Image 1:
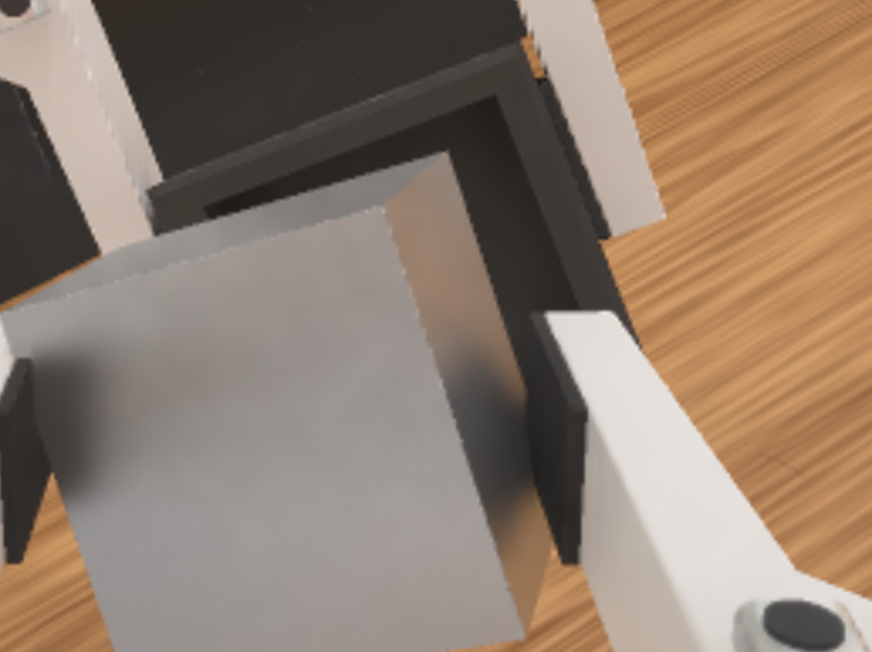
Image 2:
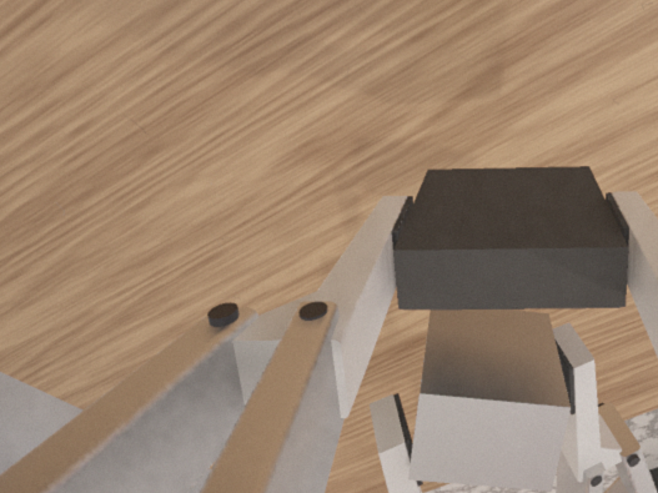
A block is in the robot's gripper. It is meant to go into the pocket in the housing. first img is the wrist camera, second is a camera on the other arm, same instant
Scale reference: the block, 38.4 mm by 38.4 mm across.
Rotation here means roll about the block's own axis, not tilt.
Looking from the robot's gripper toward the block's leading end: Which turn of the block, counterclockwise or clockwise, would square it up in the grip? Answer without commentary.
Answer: clockwise
